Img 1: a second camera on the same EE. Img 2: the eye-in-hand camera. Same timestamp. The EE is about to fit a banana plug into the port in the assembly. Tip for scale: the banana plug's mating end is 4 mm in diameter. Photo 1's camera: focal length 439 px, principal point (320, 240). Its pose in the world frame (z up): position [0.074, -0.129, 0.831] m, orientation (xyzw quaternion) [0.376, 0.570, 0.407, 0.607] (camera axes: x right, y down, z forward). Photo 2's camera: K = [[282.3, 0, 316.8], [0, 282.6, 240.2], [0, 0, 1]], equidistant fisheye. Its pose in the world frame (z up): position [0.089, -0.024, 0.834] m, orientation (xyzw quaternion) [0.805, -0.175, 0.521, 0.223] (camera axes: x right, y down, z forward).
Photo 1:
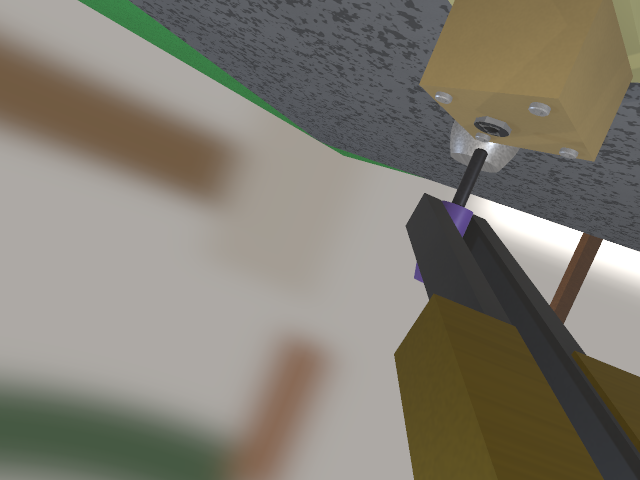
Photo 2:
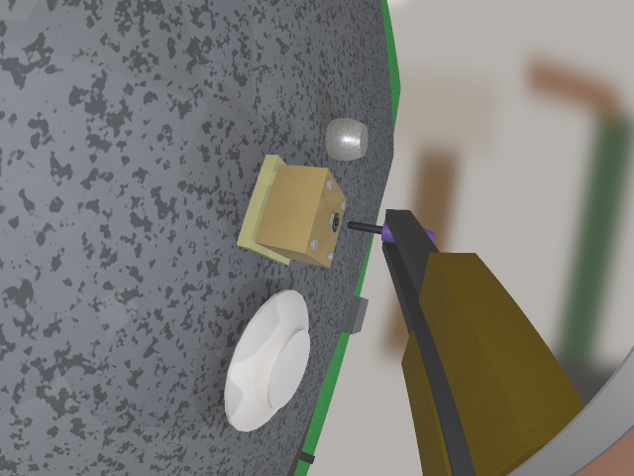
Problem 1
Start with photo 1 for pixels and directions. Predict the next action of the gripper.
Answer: It's lined up and straight, so slide it straight in.
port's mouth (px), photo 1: (491, 129)
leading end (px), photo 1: (482, 150)
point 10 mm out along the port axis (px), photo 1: (477, 161)
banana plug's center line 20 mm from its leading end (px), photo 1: (454, 213)
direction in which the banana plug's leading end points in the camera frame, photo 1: [0.39, -0.92, -0.07]
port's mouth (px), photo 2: (335, 222)
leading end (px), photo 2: (348, 224)
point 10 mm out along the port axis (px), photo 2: (354, 225)
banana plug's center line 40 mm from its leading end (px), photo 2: (428, 238)
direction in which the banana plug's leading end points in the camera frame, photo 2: [-0.92, -0.18, 0.36]
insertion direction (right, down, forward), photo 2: [-0.92, -0.18, 0.36]
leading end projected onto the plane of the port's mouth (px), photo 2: (335, 222)
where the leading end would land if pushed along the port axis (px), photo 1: (491, 129)
